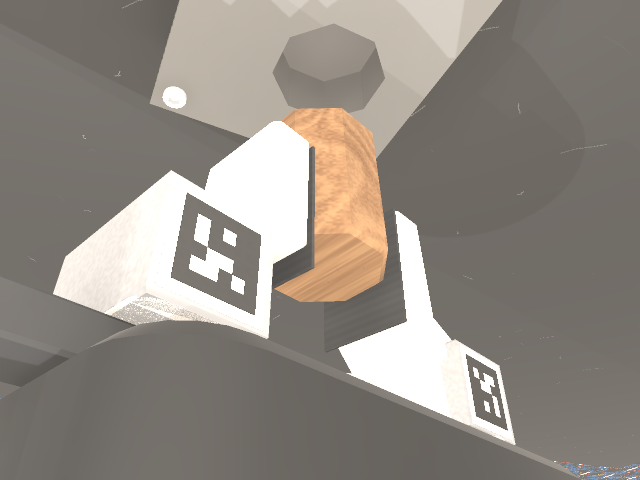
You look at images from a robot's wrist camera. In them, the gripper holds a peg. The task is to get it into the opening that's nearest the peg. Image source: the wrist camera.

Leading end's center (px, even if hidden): [318, 148]
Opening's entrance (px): [329, 75]
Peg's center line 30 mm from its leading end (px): [322, 252]
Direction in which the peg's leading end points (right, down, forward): [-0.03, -0.78, 0.62]
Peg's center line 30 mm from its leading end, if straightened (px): [319, 255]
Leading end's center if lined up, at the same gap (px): [330, 142]
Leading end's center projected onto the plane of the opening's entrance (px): [318, 81]

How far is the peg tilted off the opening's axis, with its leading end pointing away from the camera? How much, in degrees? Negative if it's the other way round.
2

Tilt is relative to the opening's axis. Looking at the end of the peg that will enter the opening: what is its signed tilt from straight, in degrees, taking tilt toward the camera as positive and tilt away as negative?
-2°

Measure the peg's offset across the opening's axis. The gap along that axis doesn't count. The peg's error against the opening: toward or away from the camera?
Away
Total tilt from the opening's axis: 2°
